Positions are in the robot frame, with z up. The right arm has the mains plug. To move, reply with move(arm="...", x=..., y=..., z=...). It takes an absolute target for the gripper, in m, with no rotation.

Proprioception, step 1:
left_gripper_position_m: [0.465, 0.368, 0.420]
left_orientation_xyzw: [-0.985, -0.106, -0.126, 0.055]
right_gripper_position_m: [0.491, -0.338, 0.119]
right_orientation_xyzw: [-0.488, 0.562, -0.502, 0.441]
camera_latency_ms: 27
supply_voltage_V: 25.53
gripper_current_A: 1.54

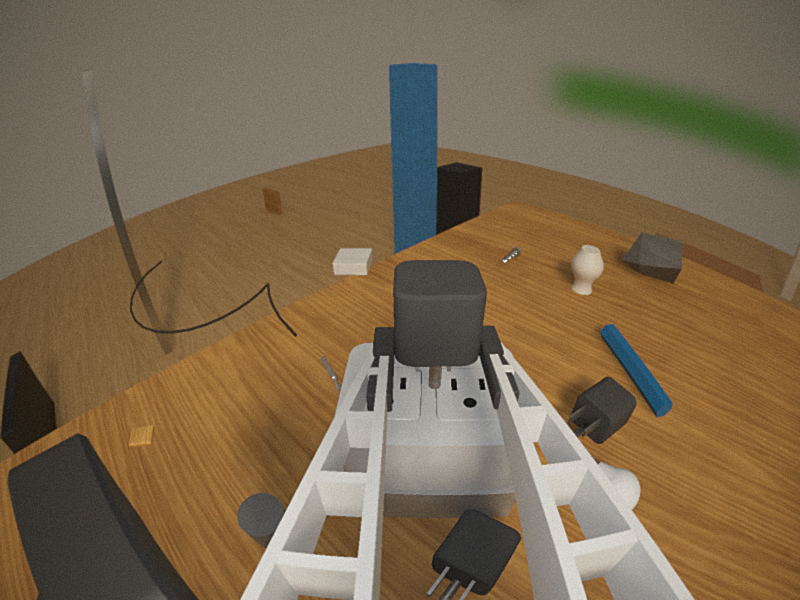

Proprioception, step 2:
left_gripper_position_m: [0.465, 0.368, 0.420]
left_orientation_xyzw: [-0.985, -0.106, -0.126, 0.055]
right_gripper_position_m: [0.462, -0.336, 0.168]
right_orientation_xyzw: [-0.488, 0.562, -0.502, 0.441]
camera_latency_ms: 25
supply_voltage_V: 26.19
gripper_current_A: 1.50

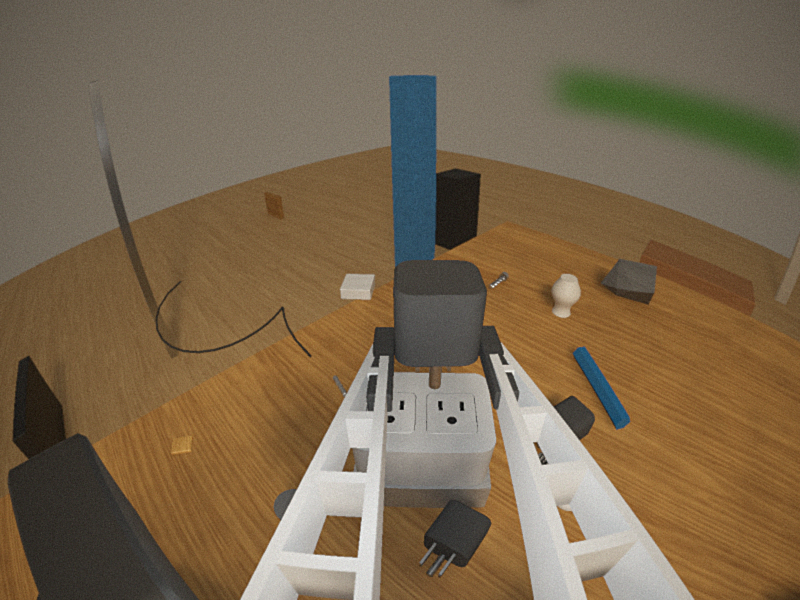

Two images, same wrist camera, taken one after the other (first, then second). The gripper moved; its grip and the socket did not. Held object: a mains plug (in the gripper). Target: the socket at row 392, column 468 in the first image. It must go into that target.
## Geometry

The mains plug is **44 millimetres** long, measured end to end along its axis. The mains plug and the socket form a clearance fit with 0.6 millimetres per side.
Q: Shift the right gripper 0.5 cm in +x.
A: move(arm="right", x=0.467, y=-0.336, z=0.168)
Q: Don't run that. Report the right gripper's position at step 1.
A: [0.491, -0.338, 0.119]
